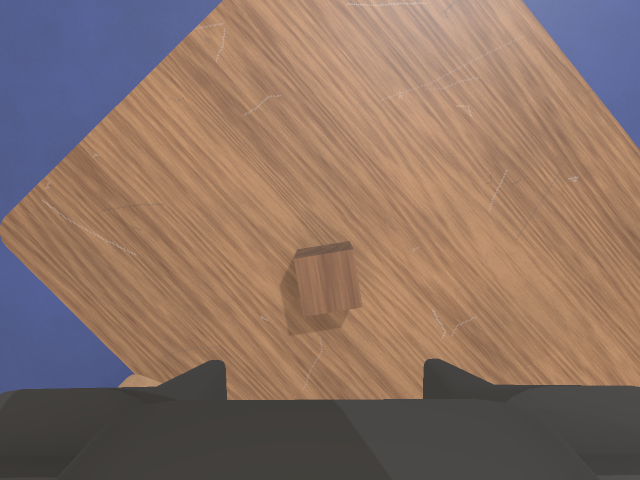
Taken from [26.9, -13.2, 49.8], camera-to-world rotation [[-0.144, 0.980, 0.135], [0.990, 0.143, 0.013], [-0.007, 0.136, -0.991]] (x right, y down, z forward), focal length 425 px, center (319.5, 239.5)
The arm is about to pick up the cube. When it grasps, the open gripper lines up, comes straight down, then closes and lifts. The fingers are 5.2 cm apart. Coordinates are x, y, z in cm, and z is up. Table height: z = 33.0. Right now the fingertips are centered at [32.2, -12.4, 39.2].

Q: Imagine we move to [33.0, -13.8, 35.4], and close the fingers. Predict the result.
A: The fingers miss it, and close on air.

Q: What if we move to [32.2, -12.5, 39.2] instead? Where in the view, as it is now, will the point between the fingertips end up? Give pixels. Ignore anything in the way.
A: [321, 383]

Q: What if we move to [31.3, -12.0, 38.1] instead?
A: [343, 339]
